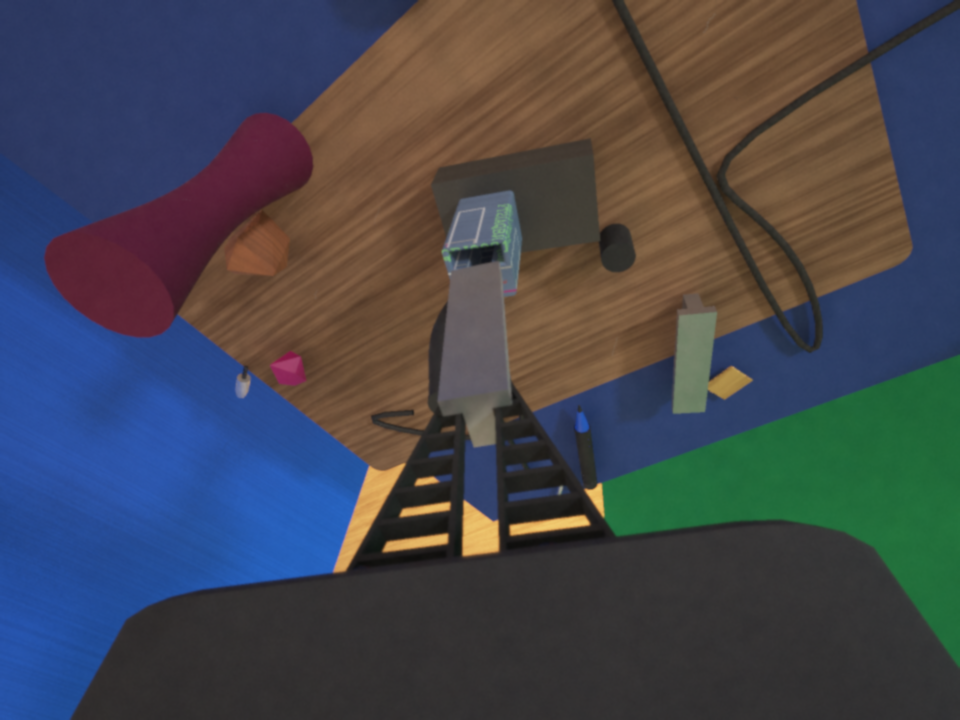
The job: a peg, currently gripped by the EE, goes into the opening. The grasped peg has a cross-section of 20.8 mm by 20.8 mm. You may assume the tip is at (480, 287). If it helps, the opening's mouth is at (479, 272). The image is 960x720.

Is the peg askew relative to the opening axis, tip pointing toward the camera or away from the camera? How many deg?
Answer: Away, 6°
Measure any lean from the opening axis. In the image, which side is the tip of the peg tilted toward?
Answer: Left
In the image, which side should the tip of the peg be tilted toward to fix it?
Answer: Right
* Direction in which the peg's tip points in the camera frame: [0.00, -0.59, 0.80]
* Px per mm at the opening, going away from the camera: 1.9
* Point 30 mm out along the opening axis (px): (471, 310)
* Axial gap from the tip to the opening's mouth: 11.4 mm
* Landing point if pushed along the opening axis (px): (483, 273)
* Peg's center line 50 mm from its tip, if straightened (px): (464, 362)
